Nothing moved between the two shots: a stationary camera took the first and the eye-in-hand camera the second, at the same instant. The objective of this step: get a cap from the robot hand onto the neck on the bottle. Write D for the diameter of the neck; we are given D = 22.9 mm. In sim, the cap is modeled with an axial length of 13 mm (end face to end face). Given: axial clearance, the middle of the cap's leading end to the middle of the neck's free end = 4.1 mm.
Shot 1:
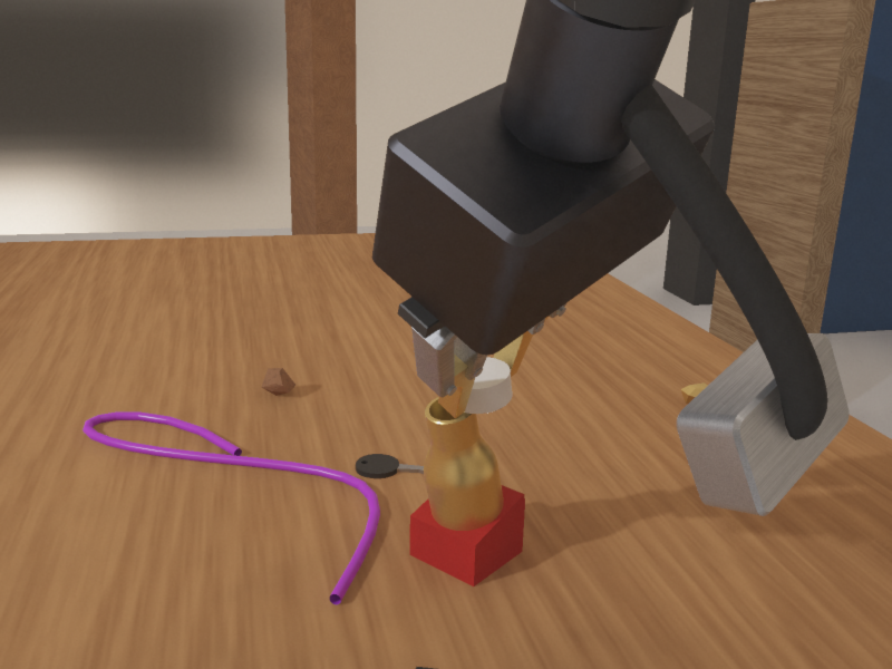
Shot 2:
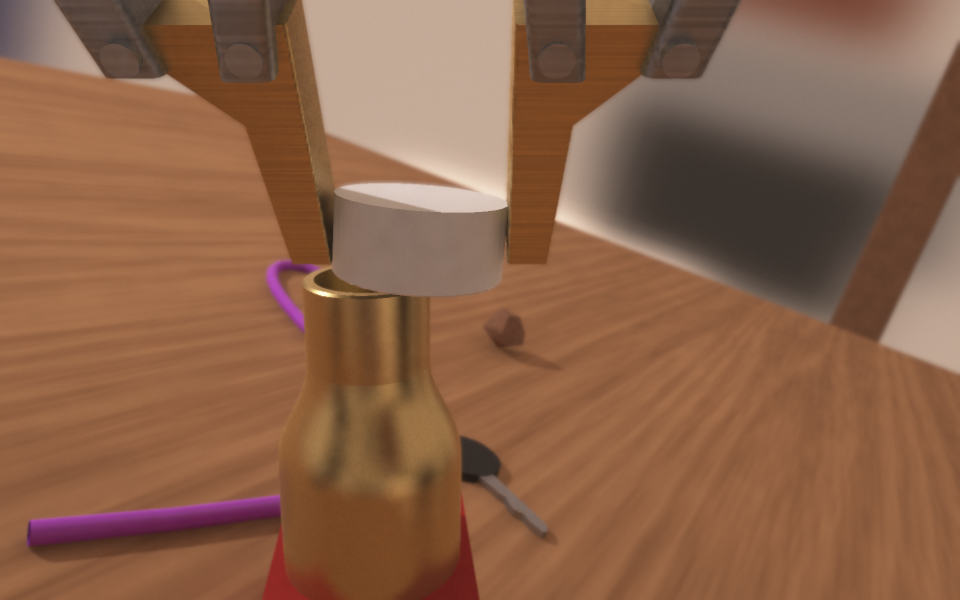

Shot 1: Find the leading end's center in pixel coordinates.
[481, 397]
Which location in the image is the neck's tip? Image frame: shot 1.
[449, 407]
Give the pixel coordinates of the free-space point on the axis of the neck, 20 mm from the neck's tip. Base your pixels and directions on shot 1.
[442, 371]
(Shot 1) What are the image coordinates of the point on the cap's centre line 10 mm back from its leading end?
[479, 378]
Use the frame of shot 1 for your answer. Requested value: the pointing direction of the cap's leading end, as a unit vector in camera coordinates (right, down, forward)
[0.12, 0.88, 0.45]
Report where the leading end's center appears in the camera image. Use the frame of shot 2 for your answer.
[417, 273]
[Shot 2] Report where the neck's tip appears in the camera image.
[366, 277]
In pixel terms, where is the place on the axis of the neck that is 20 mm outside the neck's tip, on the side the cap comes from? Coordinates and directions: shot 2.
[363, 166]
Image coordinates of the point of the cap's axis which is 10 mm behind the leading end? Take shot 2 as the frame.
[421, 213]
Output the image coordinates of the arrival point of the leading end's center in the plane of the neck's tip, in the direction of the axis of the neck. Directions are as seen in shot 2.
[417, 297]
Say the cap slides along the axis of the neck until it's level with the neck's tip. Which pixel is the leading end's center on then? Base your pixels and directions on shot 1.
[482, 404]
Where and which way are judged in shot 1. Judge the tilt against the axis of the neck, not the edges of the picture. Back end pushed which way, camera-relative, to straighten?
Toward the camera.
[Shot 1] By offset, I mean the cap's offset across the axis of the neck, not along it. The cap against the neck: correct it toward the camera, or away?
away
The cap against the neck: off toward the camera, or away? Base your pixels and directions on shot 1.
toward the camera
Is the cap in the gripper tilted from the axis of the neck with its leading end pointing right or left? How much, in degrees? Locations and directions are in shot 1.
2 deg left
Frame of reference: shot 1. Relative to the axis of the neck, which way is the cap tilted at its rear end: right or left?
Right
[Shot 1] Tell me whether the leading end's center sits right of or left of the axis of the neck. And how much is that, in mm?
14.9 mm right
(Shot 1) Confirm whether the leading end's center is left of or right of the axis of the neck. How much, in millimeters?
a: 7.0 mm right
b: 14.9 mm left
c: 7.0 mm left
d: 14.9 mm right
d
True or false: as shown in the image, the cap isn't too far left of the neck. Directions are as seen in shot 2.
True
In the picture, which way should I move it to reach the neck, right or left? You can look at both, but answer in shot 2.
left
